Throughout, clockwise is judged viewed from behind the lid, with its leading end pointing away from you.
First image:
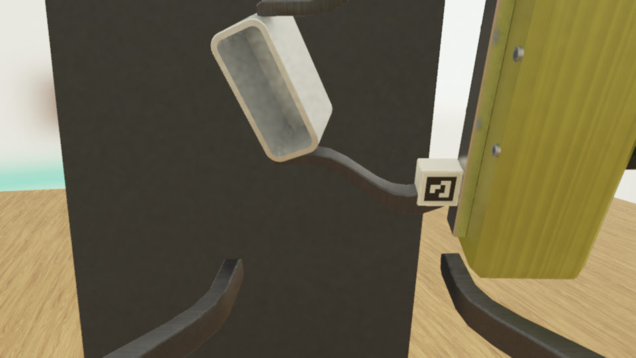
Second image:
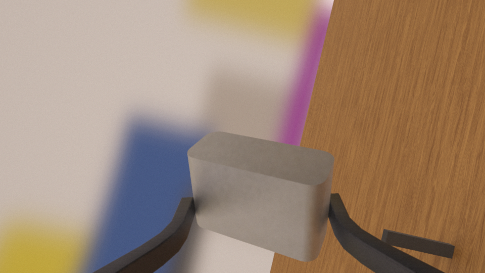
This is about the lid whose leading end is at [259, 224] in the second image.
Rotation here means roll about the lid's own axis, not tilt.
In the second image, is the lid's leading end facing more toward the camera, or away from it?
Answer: Away
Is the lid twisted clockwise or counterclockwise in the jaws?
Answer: Clockwise
